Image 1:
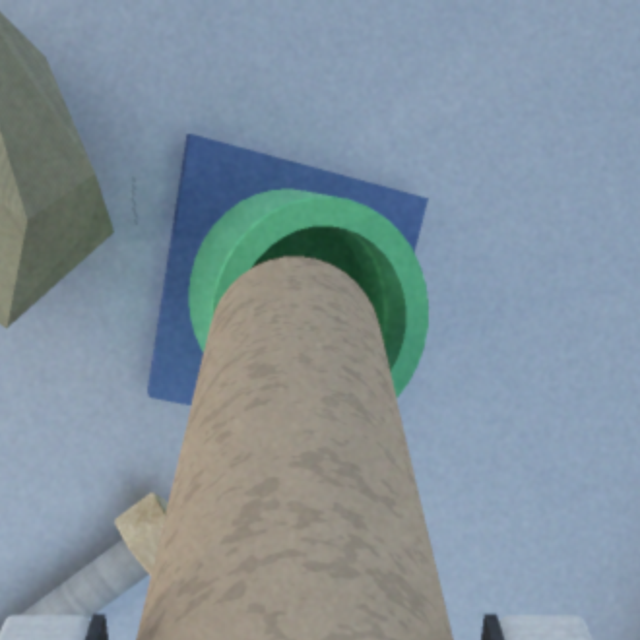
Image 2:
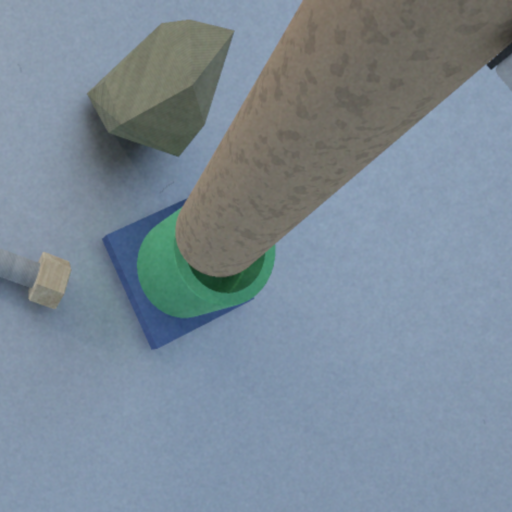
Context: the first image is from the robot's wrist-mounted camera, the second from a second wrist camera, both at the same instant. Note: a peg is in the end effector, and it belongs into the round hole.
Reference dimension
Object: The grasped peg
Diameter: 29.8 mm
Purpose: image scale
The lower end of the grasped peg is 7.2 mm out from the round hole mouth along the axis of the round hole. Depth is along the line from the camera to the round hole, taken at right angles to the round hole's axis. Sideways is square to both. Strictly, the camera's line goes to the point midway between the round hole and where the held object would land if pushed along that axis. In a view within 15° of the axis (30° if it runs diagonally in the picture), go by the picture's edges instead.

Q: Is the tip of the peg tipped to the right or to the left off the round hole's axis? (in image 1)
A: Right

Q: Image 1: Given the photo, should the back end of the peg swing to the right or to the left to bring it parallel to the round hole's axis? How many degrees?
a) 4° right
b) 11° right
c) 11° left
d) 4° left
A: b

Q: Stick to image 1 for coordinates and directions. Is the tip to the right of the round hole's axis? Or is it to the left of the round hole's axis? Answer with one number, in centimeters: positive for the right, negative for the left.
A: -0.64

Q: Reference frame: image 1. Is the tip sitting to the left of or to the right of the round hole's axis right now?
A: Left

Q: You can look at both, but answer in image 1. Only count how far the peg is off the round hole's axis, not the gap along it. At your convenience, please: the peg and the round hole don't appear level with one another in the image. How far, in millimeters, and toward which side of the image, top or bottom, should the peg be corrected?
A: Toward the top, 3.1 mm

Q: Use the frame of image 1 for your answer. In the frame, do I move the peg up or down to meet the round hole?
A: up

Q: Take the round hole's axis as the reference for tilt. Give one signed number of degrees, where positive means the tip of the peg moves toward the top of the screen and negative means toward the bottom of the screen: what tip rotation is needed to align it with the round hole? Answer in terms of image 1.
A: -7

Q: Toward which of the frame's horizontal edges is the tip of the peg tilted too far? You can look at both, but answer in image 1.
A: Toward the top edge
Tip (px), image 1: x=294, y=350
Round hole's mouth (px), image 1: x=321, y=324
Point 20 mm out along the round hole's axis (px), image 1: x=349, y=342
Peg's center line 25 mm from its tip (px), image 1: x=294, y=399
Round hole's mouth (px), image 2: x=225, y=247
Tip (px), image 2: x=219, y=232
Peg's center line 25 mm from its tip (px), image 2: x=245, y=201
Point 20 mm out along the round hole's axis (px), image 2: x=258, y=232
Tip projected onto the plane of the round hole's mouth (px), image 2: x=209, y=238
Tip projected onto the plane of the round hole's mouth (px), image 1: x=286, y=343

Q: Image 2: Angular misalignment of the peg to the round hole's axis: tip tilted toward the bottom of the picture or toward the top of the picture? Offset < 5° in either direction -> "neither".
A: Down
